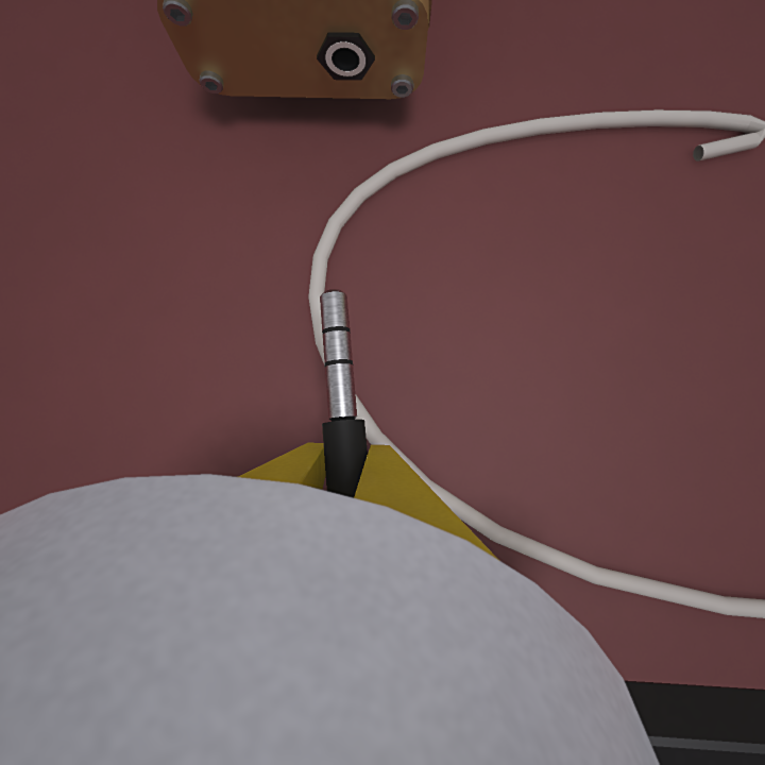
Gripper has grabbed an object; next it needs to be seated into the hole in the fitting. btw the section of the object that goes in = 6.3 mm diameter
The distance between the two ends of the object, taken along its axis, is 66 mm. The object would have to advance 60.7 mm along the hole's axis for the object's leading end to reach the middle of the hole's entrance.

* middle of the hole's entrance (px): (345, 59)
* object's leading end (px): (333, 292)
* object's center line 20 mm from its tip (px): (339, 377)
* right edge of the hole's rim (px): (359, 61)
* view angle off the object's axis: 69.6°
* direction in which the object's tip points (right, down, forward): [-0.09, -0.98, 0.15]
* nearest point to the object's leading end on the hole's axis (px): (334, 291)
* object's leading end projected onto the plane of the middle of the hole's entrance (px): (344, 62)
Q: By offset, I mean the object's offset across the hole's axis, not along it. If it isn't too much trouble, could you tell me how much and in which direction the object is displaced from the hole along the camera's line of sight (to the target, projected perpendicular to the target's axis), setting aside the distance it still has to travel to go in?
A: 0.8 mm away from the camera
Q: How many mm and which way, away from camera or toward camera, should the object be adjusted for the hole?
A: 0.8 mm toward the camera.
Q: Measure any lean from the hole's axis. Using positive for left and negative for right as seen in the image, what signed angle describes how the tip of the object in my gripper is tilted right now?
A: 7.0°
